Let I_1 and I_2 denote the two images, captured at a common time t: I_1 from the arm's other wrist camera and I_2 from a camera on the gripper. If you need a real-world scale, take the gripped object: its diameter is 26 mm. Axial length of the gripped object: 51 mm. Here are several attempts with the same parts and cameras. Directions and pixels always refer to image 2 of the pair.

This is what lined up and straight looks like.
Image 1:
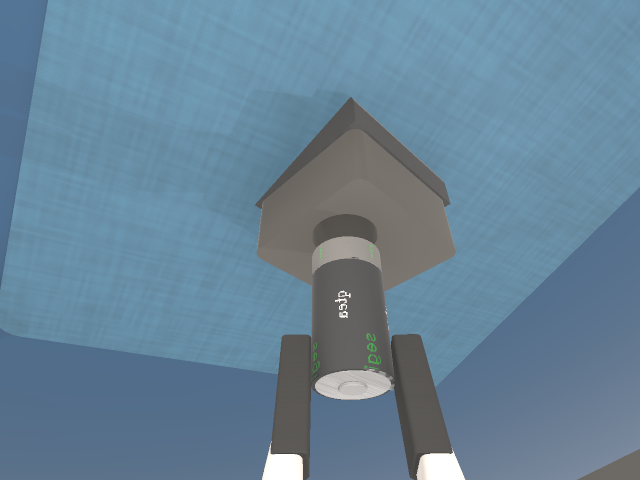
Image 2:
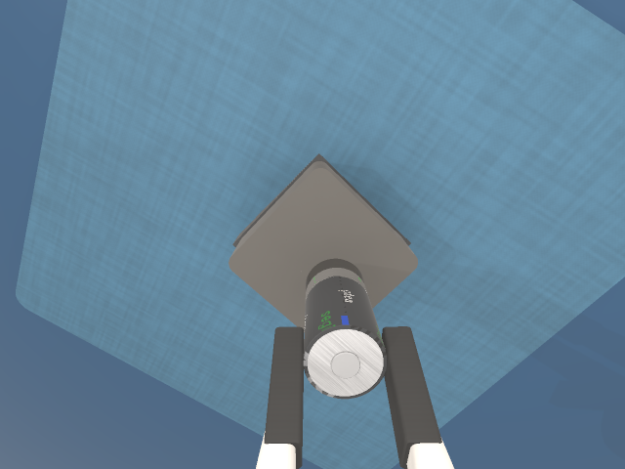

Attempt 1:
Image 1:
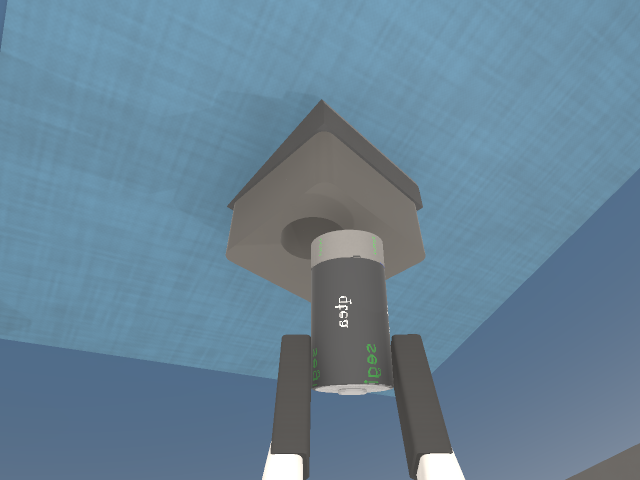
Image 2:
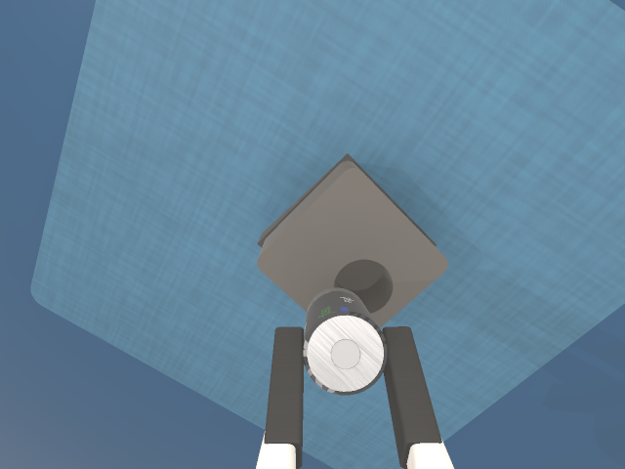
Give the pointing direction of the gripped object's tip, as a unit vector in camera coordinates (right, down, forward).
[0.01, -0.01, 1.00]
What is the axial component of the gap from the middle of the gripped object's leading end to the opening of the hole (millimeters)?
10 mm
